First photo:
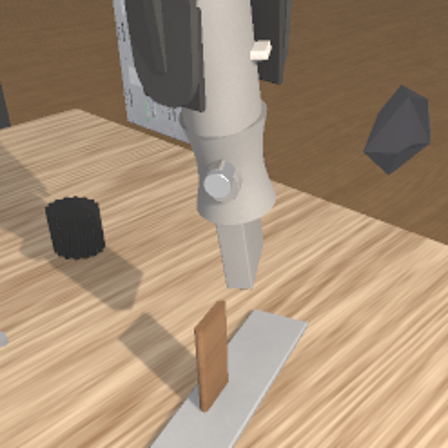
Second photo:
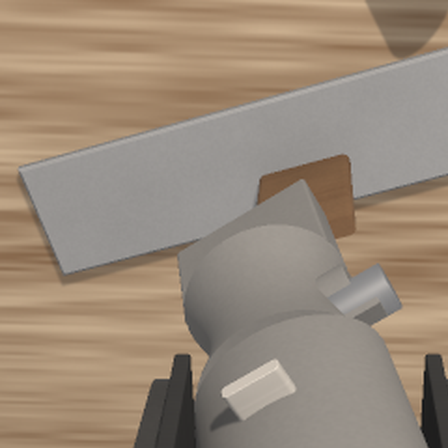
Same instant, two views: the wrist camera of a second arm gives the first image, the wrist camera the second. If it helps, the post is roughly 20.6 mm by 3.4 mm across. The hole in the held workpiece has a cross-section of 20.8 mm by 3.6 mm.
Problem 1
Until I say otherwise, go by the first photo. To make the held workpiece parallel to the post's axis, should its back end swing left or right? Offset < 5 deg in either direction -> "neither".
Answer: Right

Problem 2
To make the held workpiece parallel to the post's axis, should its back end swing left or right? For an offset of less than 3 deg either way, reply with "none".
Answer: Right

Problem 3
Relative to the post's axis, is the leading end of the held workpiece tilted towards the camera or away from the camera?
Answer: Away

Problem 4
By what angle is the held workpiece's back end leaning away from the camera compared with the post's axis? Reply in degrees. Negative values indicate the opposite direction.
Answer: -5.3

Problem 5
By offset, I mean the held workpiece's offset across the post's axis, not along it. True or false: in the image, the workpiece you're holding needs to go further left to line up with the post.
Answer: True

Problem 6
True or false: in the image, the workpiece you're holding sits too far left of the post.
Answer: False

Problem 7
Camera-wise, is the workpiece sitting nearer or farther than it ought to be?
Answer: farther

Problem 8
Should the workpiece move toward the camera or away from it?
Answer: toward

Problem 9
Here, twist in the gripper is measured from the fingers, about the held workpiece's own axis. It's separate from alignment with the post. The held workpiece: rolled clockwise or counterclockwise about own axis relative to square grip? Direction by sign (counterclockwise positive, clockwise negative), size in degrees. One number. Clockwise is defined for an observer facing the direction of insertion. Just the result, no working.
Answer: 29.3

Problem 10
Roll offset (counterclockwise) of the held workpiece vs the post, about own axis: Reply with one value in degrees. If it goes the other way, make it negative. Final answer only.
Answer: 14.0

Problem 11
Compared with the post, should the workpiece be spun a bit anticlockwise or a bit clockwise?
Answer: clockwise
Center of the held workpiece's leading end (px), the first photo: (246, 265)
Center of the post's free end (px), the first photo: (210, 315)
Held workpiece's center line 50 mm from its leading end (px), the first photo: (223, 117)
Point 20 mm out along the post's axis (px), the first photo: (207, 265)
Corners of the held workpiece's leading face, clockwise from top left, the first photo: (240, 242), (264, 242), (252, 289), (227, 289)
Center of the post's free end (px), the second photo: (303, 239)
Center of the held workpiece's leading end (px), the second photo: (251, 234)
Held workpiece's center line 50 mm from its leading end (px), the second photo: (289, 386)
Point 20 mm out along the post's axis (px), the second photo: (303, 283)
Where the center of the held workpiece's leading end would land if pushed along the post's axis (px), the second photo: (255, 194)
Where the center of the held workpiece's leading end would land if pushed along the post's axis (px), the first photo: (246, 313)

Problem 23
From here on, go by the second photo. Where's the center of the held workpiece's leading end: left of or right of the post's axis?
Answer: Left

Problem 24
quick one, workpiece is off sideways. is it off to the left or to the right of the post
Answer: to the left
